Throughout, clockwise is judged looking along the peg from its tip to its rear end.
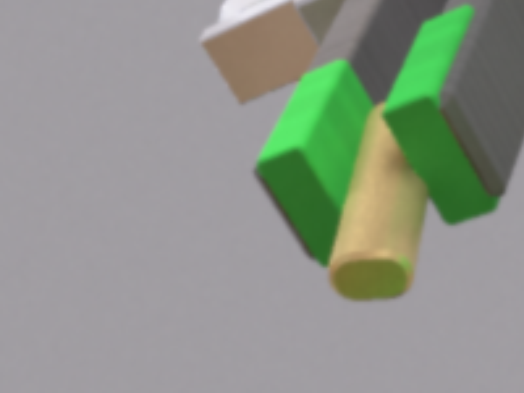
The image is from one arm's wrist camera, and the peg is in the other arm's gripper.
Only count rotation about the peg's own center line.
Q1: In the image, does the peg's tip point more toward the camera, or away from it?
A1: Toward
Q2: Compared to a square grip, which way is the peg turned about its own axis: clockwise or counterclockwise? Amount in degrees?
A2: Clockwise, 21°
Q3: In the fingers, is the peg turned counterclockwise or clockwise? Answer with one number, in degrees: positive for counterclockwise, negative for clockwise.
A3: -21
